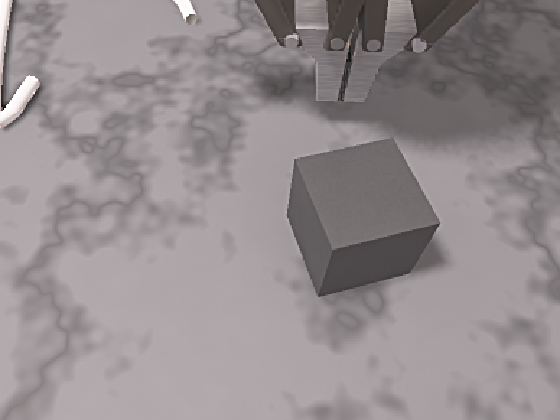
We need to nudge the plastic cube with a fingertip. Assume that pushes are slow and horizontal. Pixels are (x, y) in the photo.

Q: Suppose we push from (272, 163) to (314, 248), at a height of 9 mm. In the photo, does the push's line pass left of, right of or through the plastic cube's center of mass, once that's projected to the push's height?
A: Left of it

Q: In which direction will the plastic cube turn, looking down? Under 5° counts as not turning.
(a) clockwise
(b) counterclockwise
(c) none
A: b
